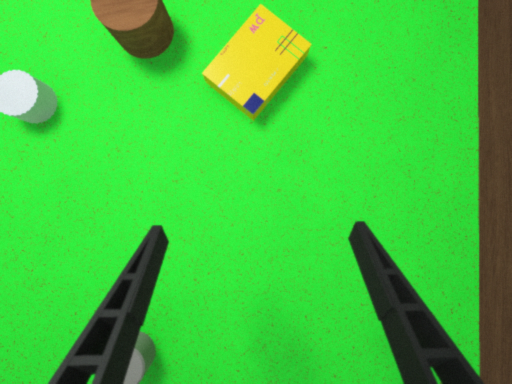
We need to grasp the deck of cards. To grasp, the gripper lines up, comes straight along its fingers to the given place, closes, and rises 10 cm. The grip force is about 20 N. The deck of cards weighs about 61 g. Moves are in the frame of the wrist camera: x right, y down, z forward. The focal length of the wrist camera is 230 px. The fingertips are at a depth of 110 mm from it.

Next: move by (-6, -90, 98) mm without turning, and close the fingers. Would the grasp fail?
Yes

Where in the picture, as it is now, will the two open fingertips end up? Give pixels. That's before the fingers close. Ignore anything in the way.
(201, 114) and (300, 112)

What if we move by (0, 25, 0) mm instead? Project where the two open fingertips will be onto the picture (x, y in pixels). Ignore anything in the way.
(165, 285) and (351, 282)

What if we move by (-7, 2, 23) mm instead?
(169, 229) and (322, 226)

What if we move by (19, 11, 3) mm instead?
(207, 255) and (388, 251)

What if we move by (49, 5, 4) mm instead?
(268, 241) and (446, 238)

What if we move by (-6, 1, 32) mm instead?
(175, 226) and (319, 223)

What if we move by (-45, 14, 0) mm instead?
(72, 261) and (258, 258)

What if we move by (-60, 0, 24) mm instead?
(80, 226) and (232, 223)
